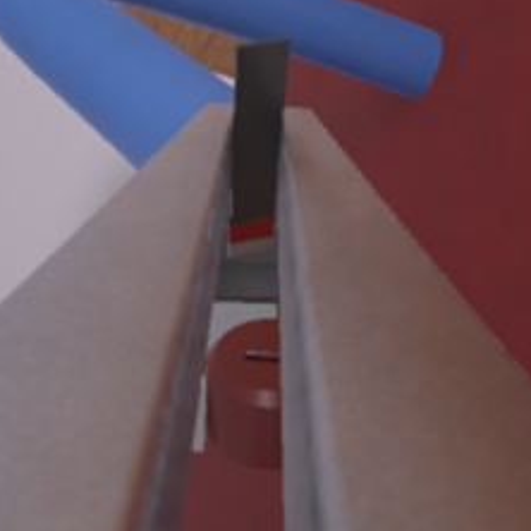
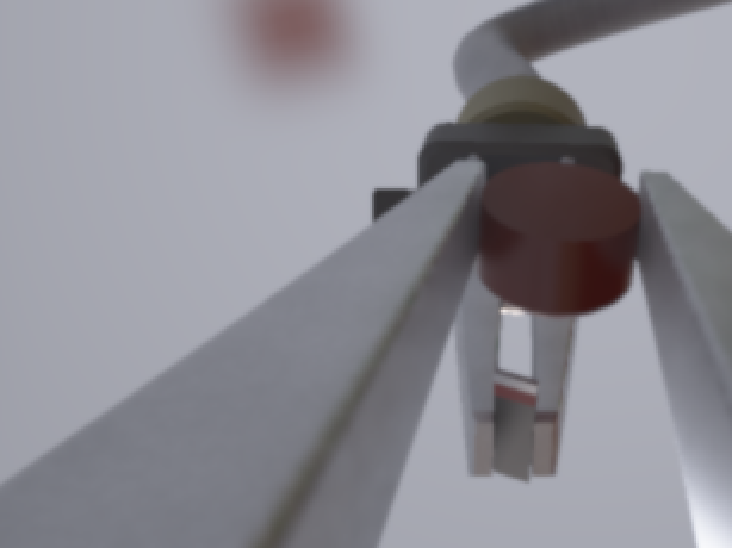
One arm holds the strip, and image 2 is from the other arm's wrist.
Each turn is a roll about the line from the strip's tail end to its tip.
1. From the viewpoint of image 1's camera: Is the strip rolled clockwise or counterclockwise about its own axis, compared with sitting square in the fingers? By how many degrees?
Counterclockwise, 17 degrees
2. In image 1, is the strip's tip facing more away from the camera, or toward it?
Away
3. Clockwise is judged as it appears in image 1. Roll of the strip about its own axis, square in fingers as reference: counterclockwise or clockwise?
Counterclockwise
